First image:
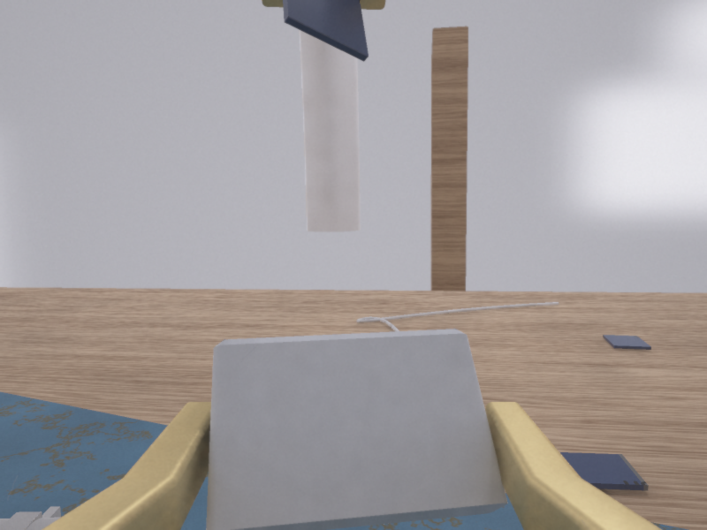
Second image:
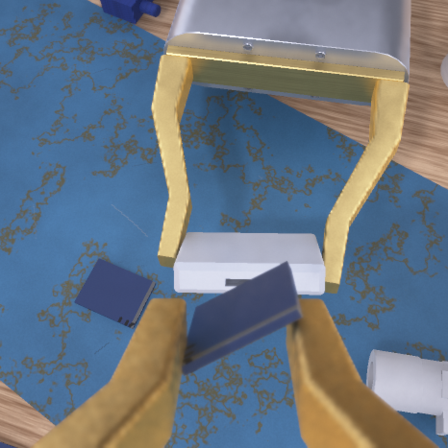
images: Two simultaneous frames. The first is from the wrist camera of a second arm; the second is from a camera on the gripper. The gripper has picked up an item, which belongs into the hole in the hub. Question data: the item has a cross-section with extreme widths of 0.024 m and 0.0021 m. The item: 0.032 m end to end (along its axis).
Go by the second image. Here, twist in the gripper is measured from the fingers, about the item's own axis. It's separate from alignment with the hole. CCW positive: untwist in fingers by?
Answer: -28°
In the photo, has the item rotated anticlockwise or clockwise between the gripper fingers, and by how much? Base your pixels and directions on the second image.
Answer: It has rotated 28° anticlockwise between the fingers.
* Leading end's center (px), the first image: (328, 40)
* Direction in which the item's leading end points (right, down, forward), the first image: [0.10, 0.89, -0.45]
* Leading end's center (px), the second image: (243, 287)
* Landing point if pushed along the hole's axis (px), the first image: (358, 274)
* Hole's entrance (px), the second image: (259, 283)
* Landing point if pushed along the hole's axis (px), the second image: (247, 206)
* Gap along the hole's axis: 70 mm
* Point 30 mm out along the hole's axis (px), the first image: (316, 235)
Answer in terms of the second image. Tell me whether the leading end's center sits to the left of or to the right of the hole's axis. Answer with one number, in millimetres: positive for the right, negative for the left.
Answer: -4
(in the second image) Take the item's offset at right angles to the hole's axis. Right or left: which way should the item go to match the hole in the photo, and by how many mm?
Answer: Right, 4 mm
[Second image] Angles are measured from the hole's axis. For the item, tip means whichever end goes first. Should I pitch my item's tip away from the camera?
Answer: No.
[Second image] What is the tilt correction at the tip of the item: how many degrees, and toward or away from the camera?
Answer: 6° toward the camera
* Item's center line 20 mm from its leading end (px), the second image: (241, 318)
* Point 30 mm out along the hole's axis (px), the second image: (259, 321)
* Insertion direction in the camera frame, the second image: [0.04, -0.19, 0.98]
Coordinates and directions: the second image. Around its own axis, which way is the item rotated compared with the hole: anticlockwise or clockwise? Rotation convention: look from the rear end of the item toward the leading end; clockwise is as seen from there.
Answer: Anticlockwise
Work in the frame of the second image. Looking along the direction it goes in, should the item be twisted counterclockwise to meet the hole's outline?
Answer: No.
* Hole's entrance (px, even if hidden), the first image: (325, 343)
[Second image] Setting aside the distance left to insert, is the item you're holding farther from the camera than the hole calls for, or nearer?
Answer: Nearer
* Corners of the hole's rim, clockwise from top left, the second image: (224, 278), (293, 279), (293, 287), (224, 286)
